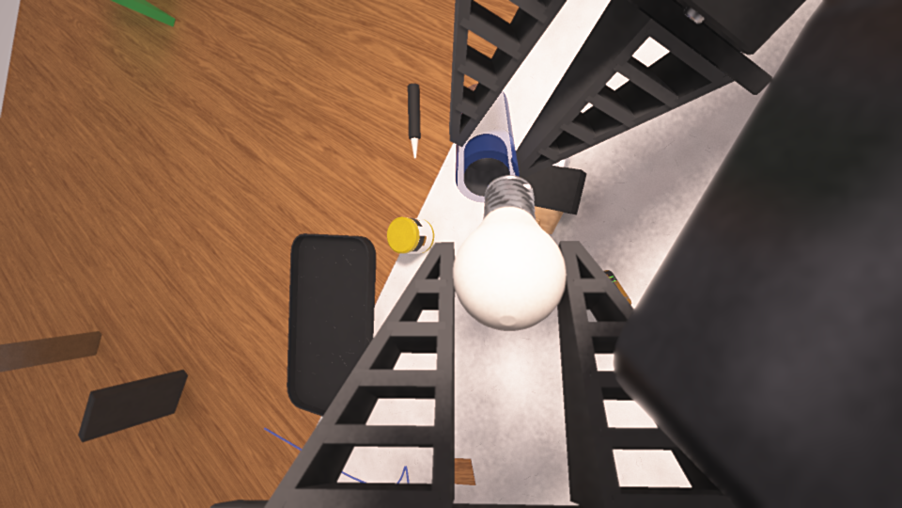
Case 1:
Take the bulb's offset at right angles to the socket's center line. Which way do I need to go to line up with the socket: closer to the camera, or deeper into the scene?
Deeper into the scene.

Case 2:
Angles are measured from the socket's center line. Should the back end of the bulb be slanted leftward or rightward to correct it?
It should be slanted rightward.

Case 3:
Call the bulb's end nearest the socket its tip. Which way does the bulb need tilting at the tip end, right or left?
Left

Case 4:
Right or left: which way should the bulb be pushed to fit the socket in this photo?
It should be pushed to the left.

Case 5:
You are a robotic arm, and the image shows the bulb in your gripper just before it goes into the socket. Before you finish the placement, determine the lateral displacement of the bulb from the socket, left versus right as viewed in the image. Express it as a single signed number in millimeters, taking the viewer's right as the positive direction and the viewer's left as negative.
+6 mm

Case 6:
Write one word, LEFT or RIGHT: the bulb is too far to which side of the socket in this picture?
RIGHT
